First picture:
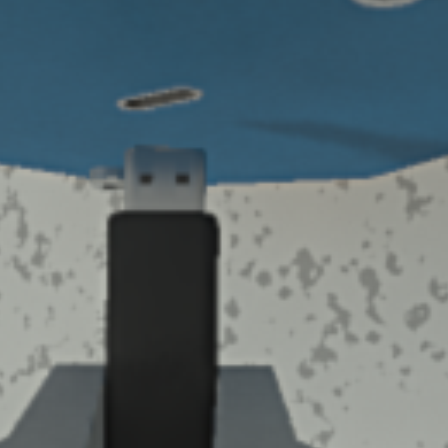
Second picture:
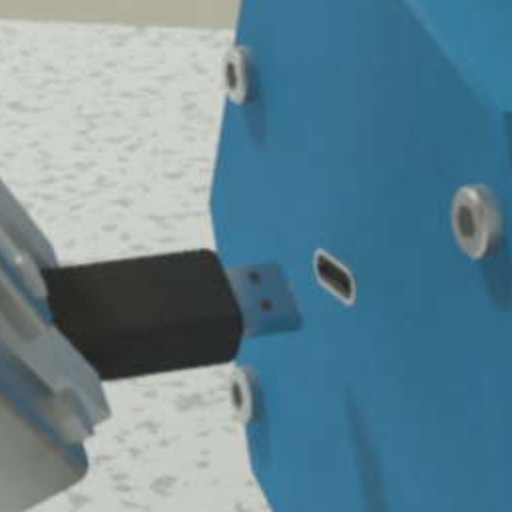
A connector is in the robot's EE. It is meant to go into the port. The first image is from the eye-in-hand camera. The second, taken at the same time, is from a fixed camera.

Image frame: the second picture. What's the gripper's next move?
Twist the connector 30 degrees counterclockwise, as seen from its rear end. Shift the connector 1 mm up in the image and 1 mm towards the camera. Then slide it straight in.
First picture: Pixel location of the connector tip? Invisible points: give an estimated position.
(165, 149)
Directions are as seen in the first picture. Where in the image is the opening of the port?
(159, 99)
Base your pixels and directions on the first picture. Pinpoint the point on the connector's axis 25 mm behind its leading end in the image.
(162, 396)
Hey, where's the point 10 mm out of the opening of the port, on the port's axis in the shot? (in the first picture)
(159, 195)
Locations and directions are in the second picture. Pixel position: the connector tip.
(288, 295)
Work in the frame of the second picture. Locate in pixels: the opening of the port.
(334, 276)
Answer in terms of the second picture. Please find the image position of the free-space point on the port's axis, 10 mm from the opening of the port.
(242, 290)
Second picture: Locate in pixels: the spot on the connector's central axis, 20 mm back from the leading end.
(99, 321)
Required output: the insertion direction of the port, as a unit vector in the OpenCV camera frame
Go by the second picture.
[0.95, -0.08, 0.30]
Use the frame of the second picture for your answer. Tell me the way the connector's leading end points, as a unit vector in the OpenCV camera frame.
[0.95, -0.07, 0.29]
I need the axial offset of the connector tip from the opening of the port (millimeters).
5 mm
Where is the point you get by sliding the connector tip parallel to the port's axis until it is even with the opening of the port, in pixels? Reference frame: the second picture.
(333, 288)
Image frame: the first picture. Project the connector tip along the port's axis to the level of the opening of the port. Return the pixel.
(165, 102)
